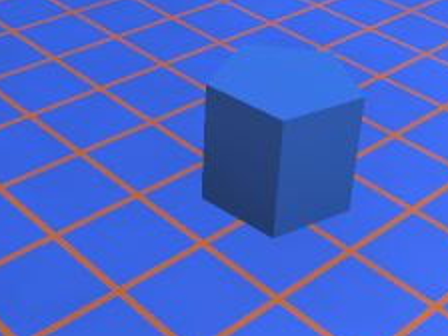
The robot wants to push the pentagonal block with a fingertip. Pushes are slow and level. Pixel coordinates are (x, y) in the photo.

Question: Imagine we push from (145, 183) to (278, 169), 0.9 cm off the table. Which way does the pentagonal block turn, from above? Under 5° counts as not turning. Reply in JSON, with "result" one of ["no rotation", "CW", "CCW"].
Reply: {"result": "no rotation"}

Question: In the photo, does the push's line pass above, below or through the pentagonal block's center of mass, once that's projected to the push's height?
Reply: Through it

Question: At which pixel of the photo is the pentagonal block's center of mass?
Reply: (280, 136)

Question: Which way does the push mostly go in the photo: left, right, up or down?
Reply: right
